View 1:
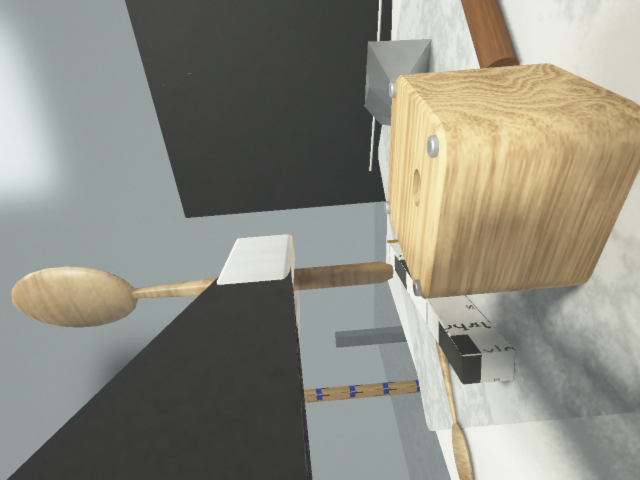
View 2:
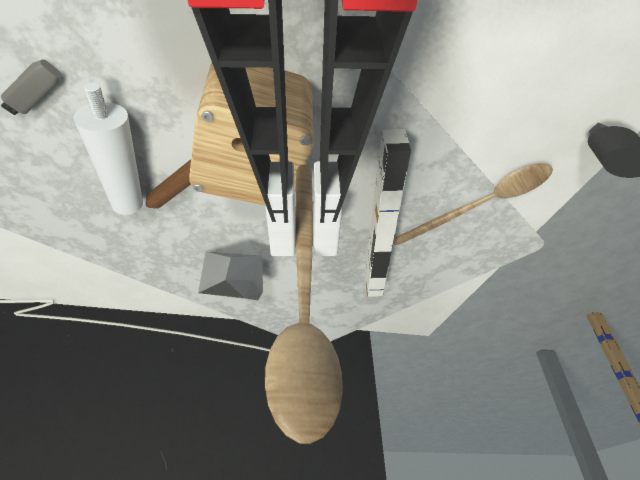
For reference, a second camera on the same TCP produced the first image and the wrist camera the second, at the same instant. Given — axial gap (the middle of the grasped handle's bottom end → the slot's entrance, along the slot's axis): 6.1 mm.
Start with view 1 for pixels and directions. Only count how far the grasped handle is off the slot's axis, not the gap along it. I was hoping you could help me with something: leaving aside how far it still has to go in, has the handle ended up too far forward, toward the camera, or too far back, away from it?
back
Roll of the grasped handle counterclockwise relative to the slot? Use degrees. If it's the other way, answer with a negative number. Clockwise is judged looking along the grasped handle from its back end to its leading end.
2
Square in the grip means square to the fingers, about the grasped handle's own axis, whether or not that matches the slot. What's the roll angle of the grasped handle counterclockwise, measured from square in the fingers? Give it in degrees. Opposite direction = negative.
-15
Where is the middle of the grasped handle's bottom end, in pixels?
(392, 271)
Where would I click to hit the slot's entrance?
(416, 188)
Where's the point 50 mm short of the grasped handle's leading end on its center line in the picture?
(248, 283)
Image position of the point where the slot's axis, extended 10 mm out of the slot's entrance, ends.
(383, 190)
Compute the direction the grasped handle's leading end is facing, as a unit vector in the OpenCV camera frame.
[1.00, -0.08, 0.01]
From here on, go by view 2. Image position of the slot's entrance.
(242, 145)
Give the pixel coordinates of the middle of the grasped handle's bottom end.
(303, 166)
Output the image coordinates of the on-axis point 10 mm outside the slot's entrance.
(241, 158)
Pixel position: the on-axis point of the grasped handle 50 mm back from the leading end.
(304, 242)
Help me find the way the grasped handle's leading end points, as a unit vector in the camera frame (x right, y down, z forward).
[-0.03, -0.78, 0.62]
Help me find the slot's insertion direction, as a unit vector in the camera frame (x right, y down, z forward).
[-0.03, -0.78, 0.62]
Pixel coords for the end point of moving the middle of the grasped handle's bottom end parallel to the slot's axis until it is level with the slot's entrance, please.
(303, 159)
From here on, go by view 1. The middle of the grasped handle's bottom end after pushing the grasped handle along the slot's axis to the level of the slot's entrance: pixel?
(409, 269)
